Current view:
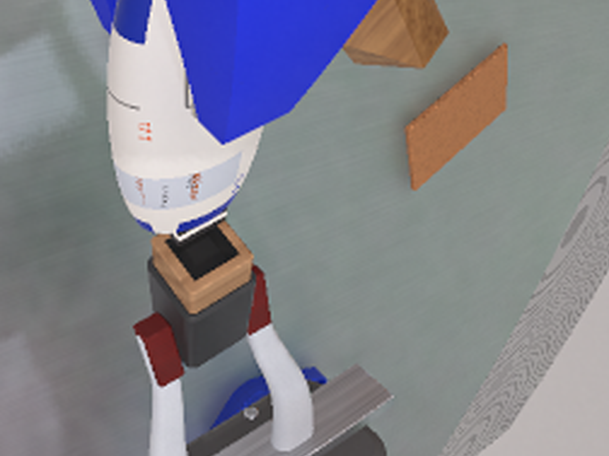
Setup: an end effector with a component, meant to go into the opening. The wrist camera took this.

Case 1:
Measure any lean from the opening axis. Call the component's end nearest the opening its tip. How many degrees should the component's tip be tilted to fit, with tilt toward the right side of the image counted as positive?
2°
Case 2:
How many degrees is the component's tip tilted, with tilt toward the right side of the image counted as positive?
-2°
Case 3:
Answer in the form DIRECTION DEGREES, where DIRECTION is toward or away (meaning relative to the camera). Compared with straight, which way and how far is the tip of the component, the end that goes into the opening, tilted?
toward 4
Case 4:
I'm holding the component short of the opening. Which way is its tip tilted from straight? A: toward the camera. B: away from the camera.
A
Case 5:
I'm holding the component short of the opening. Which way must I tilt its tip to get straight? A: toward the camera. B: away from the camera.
B
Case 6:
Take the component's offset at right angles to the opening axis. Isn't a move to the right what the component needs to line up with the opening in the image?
Yes
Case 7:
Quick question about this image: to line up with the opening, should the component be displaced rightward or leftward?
It should be displaced rightward.
